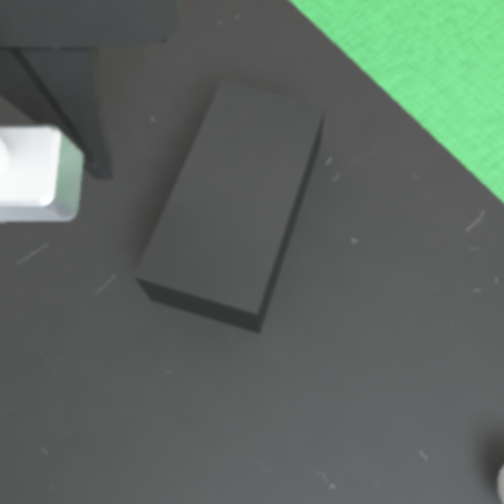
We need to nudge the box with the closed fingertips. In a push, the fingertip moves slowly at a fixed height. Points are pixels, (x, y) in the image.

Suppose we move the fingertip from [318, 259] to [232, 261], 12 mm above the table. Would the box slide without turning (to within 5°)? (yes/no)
no
